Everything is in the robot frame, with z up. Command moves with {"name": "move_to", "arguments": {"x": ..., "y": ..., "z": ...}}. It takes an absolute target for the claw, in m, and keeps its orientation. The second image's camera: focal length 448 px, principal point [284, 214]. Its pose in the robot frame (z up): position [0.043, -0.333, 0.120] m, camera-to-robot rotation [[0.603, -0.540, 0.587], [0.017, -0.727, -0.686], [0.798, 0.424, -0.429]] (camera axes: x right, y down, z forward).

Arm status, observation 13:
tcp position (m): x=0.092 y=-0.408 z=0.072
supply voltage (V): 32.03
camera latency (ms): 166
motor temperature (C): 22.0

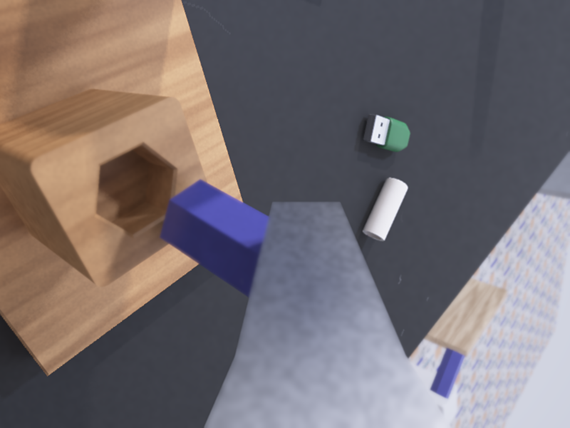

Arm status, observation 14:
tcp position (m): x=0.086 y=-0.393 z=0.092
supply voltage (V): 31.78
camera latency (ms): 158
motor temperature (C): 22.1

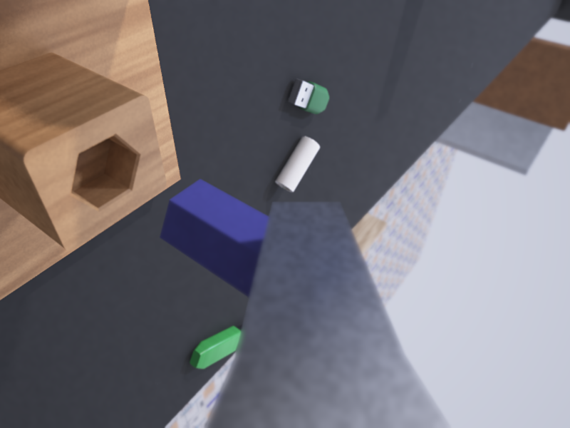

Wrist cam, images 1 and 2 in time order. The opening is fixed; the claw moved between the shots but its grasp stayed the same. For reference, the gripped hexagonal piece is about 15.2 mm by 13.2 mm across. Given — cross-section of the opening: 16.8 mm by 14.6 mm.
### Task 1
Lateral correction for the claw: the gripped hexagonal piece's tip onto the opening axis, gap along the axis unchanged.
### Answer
{"name": "move_to", "arguments": {"x": 0.084, "y": -0.393, "z": 0.092}}

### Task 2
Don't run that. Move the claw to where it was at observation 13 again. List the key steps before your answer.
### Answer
Now at x=0.086 y=-0.393 z=0.092
Move by x=0.006 y=-0.015 z=-0.020
x: 0.086 + 0.006 = 0.092
y: -0.393 - 0.015 = -0.408
z: 0.092 - 0.020 = 0.072
Answer: {"name": "move_to", "arguments": {"x": 0.092, "y": -0.408, "z": 0.072}}
